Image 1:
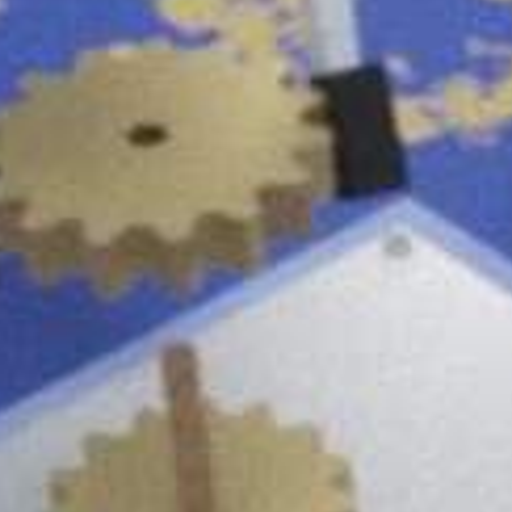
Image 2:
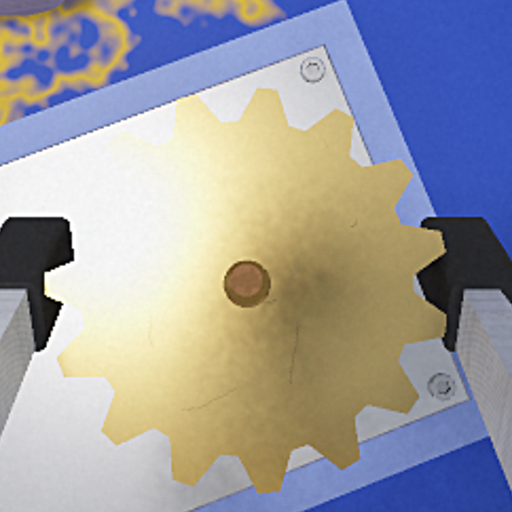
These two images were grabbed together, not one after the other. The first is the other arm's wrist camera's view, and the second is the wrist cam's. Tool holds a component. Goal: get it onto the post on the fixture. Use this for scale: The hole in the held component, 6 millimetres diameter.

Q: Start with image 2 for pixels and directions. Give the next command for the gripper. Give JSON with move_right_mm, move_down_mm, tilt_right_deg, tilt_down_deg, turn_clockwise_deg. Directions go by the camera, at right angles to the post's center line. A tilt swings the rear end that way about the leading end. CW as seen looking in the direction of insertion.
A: {"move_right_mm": 0.0, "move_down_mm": 0.0, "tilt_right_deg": 0, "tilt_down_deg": 0, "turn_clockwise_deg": 0}
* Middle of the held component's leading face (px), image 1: (155, 189)
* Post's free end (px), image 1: (177, 353)
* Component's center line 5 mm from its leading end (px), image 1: (151, 160)
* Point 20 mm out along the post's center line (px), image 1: (162, 244)
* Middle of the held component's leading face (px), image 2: (246, 282)
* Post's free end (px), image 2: (246, 280)
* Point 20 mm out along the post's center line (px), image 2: (246, 281)
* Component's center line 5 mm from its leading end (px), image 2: (246, 283)
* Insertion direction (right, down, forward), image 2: [0.00, 0.12, 0.99]
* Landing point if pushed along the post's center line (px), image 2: (246, 280)
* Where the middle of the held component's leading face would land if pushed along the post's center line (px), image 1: (177, 353)
